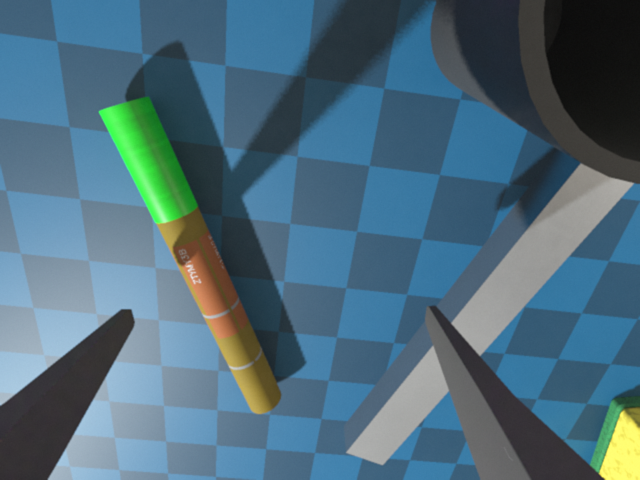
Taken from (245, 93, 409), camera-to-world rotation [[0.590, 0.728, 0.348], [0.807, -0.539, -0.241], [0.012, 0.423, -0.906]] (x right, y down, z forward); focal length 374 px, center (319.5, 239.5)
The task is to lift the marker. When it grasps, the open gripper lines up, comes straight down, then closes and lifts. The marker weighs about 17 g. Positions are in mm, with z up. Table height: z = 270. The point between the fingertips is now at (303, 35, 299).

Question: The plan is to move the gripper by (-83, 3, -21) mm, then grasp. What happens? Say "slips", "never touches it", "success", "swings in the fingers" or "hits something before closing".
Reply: success

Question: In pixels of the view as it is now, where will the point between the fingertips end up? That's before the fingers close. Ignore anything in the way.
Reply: (135, 105)
